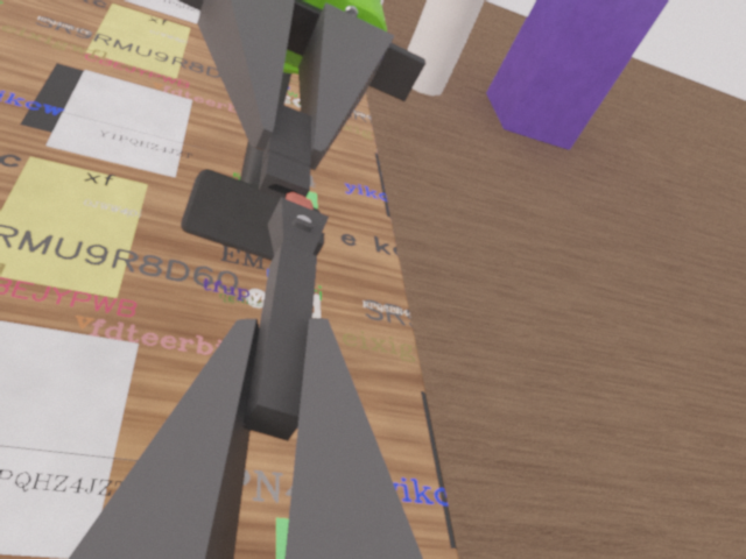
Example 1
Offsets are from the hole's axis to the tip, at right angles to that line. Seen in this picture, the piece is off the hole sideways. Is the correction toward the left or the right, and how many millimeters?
Toward the left, 4.3 mm
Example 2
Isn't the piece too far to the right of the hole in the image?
Yes
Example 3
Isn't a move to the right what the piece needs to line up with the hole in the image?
No
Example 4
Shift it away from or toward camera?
Toward
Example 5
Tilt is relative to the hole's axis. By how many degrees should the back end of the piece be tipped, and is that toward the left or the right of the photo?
3°, toward the right.
